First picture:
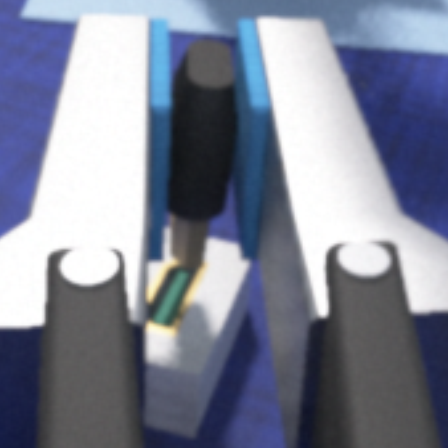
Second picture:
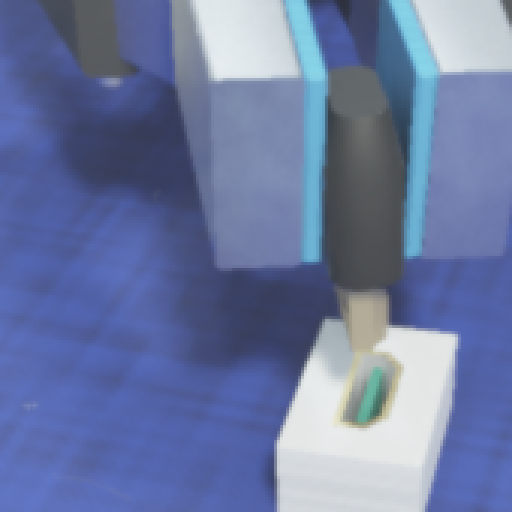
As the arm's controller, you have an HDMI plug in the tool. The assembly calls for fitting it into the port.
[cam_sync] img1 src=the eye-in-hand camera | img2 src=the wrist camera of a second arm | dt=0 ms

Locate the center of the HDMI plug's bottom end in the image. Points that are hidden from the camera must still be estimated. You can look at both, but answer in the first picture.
(185, 234)
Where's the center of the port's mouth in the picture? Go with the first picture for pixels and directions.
(171, 292)
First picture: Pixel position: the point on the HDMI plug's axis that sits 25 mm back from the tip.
(207, 84)
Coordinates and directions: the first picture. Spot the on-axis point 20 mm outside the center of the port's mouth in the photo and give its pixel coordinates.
(181, 178)
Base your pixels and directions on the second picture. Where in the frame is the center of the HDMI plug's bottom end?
(361, 318)
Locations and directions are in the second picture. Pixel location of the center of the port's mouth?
(370, 388)
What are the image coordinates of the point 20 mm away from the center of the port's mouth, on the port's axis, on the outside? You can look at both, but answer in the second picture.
(373, 249)
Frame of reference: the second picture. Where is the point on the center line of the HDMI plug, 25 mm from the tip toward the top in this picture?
(355, 121)
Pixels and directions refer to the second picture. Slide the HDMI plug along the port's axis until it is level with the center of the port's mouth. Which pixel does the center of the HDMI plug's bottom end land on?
(360, 388)
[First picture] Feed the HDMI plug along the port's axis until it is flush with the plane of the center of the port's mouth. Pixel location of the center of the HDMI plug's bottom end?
(180, 293)
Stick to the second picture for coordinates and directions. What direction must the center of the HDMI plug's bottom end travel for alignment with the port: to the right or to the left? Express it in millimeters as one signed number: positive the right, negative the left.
1.3
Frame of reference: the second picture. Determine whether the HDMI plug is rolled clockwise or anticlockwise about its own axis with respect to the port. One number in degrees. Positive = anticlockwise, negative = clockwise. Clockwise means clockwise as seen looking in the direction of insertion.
20
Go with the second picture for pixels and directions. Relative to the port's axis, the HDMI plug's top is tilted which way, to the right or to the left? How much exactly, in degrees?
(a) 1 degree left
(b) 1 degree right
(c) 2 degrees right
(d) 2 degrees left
d
